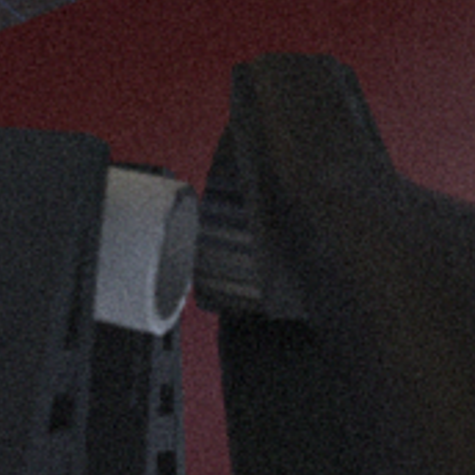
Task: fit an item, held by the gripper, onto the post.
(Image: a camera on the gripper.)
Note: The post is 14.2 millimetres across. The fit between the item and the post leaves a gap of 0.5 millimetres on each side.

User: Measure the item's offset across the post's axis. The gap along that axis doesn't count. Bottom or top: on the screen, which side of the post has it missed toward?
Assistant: top

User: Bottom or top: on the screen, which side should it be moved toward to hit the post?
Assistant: bottom

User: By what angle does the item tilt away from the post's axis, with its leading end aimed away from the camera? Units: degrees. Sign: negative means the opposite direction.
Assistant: -3.5

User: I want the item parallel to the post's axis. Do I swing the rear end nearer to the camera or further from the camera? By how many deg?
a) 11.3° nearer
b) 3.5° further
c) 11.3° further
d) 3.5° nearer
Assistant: d

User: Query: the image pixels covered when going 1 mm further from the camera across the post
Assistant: 3.0

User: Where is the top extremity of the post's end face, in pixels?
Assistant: [192, 184]

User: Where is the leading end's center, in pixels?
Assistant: [221, 210]

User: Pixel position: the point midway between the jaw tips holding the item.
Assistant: [282, 210]

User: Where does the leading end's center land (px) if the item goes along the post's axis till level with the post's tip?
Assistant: [195, 205]

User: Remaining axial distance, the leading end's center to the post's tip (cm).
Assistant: 0.26 cm

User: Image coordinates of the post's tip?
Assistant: [177, 258]

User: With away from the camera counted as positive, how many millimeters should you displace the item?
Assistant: -2.3 mm

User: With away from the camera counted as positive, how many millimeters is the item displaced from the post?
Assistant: 2.3 mm

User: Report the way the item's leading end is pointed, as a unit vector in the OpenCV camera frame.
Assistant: [-0.95, -0.16, 0.28]

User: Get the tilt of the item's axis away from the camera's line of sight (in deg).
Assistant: 78.6°
